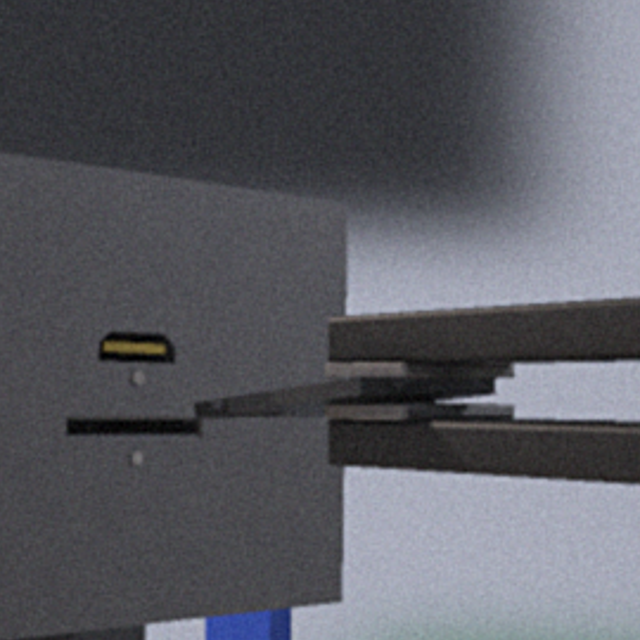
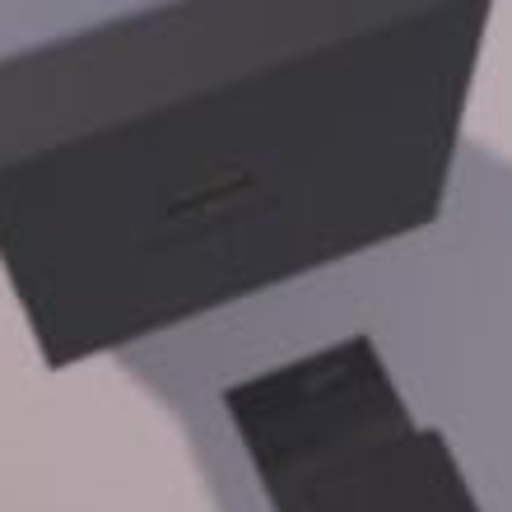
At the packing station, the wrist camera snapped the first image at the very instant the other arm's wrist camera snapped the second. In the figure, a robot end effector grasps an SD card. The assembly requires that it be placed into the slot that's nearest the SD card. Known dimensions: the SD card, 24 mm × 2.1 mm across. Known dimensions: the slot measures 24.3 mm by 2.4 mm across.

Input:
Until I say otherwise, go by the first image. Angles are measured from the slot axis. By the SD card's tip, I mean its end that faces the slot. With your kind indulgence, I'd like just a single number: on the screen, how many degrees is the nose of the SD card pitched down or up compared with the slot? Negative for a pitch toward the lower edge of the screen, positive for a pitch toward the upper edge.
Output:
-6°
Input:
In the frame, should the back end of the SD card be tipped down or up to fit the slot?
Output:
down
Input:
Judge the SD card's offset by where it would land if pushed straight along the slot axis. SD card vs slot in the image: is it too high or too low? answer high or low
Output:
high
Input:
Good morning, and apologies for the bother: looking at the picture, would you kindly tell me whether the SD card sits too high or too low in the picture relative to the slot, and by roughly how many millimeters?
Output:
Too high, by 3.1 mm
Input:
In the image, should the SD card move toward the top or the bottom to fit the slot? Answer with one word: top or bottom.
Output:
bottom
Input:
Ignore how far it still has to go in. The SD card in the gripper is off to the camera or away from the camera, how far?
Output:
Away from the camera, 2.2 mm.
